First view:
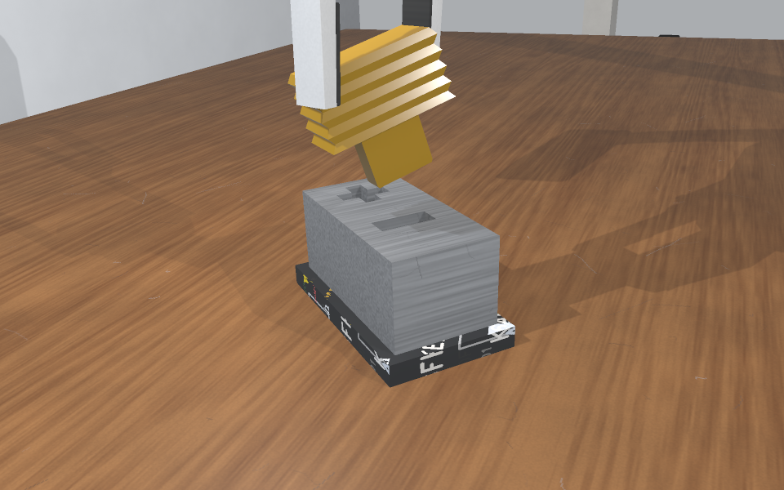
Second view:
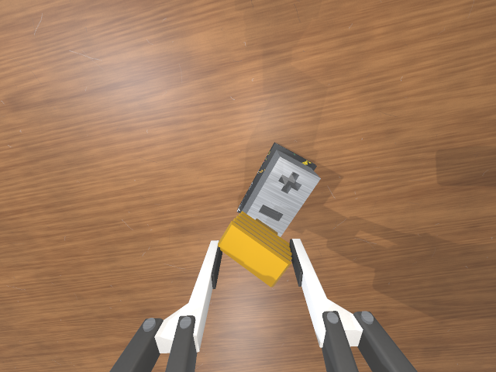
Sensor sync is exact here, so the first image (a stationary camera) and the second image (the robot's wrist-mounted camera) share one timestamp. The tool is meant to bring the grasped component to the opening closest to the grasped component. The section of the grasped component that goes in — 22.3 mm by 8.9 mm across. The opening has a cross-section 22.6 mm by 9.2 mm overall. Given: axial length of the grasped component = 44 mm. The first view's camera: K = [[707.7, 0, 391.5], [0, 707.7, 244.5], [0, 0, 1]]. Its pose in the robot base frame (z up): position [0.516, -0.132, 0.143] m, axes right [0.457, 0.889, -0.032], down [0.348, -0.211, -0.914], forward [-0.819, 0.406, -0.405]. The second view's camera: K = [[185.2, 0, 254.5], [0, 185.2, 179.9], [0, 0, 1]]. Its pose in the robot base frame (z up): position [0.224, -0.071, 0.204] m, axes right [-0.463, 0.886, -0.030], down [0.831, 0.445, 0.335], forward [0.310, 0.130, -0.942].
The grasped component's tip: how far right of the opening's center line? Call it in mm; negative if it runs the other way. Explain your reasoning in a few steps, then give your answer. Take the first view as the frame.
Tip at (400, 172), opening at (403, 220)
Gap along the axis ≈ 21.4 mm
Pushed straight in, it lands at (402, 228)
Its miss has a component of 1.5 px left
Scale that way ≈ 2.72 px/mm
Offset = 1.5 / 2.72 = 0.6 mm
Answer: -0.6
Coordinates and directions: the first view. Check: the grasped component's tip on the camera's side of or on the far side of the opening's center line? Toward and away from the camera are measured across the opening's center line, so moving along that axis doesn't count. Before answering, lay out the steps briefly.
The first view: tip at (400, 172), opening at (403, 220)
The second view: tip at (264, 229), opening at (270, 213)
Let g be the gap along the axis, d the offset away from the first view's camera, and s the offset to the right in the first view
s ≈ -0.5 mm
In the first view it looks 17.0 mm out along the axis: 0.93 g + 0.37 d = 17.0
In the second view it looks -6.8 mm across the axis (right is positive): 0.88 d + 0.47 s = -6.8
Solving: g = 21.2 mm, d = -7.5 mm
Answer: camera's side
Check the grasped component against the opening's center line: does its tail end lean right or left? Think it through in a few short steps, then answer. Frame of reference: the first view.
Tip at (400, 172)
30 mm back along its center line: (373, 92)
If it were straight, that would be at (398, 86)
The difference has a component of 25.5 px left
At about 3.01 px/mm, that's 25.5 / 3.01 = 8.5 mm
Its tail end leans asin(8.5 / 30) = 16° that way, so its tip points right
Answer: left
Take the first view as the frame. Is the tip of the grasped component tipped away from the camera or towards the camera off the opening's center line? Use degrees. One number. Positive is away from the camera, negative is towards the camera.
+4
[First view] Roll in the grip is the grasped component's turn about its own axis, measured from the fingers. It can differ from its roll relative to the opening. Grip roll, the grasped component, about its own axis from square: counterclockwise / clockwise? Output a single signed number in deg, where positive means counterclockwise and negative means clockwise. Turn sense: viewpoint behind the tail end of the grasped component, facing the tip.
-32
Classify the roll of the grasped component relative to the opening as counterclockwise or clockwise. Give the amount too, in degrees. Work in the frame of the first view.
clockwise, 2 degrees
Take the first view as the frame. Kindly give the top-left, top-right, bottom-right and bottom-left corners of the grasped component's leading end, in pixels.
(370, 182), (420, 157), (431, 162), (379, 188)
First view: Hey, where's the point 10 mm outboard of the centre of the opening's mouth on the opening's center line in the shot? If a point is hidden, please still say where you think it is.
(403, 195)
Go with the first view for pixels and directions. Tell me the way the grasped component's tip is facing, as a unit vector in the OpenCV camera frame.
[0.31, 0.84, 0.45]
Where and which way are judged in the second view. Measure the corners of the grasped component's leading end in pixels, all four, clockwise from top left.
(257, 218), (277, 232), (272, 239), (252, 225)
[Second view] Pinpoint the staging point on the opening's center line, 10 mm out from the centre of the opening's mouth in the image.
(271, 218)
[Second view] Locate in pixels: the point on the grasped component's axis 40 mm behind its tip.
(253, 252)
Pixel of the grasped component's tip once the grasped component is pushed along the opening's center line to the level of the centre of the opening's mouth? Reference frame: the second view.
(264, 216)
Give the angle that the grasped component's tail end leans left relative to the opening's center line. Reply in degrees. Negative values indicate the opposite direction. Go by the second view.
+12
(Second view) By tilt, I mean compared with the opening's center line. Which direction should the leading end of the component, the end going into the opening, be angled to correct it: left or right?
left
